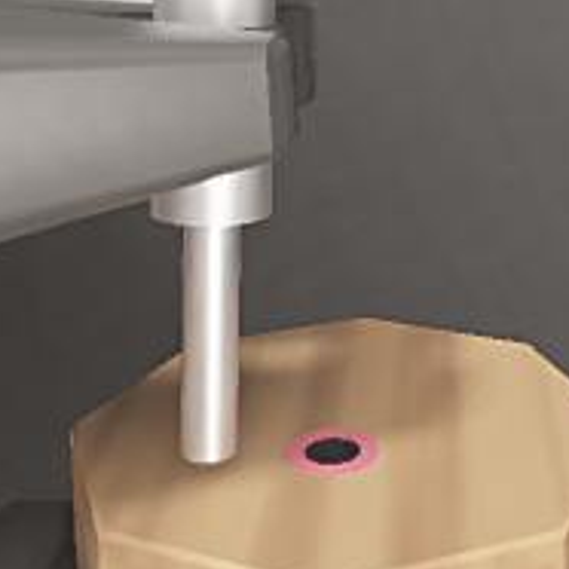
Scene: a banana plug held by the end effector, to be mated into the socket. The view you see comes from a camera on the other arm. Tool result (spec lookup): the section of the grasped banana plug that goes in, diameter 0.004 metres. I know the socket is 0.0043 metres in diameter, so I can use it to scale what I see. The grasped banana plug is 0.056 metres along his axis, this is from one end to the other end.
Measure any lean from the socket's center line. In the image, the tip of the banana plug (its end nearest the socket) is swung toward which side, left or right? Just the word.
left
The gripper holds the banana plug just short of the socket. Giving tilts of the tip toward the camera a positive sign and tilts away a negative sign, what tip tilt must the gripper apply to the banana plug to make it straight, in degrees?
-4°
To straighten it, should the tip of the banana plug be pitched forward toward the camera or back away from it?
The tip should be pitched back away from the camera.
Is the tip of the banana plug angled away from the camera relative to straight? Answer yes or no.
no
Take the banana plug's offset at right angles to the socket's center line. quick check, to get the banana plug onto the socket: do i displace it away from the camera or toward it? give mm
away from the camera, 1.5 mm
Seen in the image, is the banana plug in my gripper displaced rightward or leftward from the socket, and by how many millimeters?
Leftward, 9.0 mm
